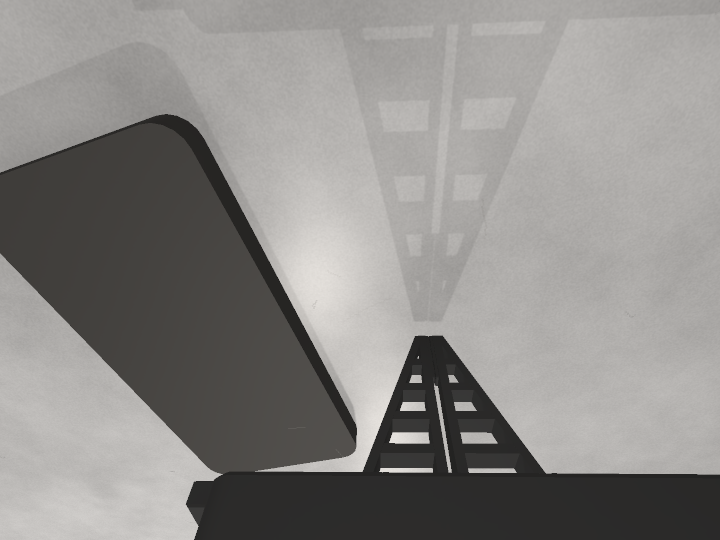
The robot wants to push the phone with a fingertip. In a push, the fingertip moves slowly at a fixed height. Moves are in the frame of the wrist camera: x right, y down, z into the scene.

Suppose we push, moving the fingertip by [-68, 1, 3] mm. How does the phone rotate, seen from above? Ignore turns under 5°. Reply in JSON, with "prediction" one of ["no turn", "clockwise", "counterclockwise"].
{"prediction": "no turn"}
